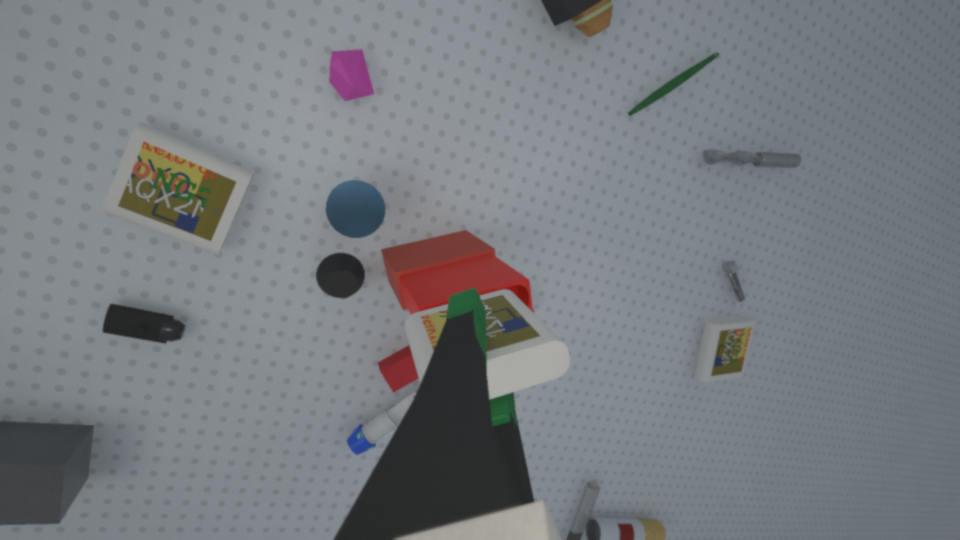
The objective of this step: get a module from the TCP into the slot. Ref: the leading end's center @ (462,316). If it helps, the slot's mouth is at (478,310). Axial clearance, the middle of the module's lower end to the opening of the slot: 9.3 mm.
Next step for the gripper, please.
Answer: Tilt the module's back end 4° to the right, pivoting on its leading end. Move the module 10 mm to the right and 3 mm toward the bottom of the picture. Then guide it straight in.
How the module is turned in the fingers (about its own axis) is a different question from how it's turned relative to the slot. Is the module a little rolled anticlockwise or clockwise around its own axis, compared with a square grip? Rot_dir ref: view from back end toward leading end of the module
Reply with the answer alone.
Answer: clockwise
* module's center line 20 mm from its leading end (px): (475,336)
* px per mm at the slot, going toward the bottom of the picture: 2.2
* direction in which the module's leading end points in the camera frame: [-0.26, -0.29, 0.92]
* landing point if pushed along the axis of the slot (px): (455,307)
